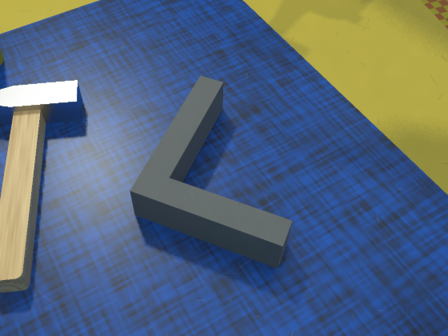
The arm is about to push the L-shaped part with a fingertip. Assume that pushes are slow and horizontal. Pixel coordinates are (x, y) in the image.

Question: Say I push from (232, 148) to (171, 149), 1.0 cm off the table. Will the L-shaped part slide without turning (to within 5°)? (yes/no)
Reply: no
